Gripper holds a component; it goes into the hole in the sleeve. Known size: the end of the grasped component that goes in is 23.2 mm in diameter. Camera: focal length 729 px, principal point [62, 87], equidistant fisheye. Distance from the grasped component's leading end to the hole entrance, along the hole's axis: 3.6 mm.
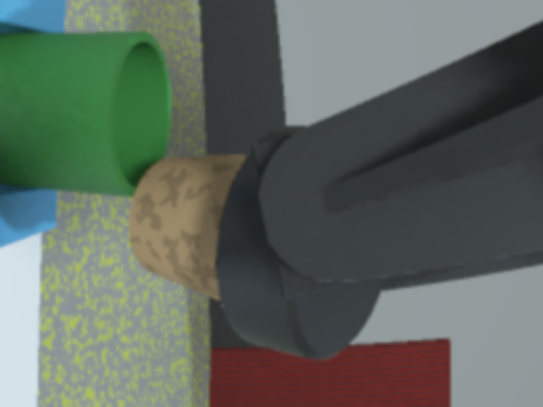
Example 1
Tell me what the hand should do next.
Tilt the component's tail end 2 degrees up in the image and 21 degrees farther from the camera, pivoting on its leading end. Move the component 16.2 mm up in the image and 5.9 mm closer to the camera. Then guide it straight in.
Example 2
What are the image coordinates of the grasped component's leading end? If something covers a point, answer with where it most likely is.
[169, 216]
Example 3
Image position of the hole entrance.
[143, 114]
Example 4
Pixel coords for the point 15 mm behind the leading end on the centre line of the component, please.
[244, 229]
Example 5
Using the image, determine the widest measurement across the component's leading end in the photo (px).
118 px
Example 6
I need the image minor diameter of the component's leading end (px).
75 px
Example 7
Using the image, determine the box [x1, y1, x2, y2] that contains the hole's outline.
[113, 41, 168, 188]
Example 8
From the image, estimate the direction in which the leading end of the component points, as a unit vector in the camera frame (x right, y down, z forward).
[-0.66, -0.02, 0.75]
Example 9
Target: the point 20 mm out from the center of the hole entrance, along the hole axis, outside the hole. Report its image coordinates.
[265, 119]
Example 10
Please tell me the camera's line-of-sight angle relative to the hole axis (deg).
68 degrees
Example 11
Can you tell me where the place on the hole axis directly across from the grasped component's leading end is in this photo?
[164, 115]
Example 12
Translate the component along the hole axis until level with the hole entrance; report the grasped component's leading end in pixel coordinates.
[149, 214]
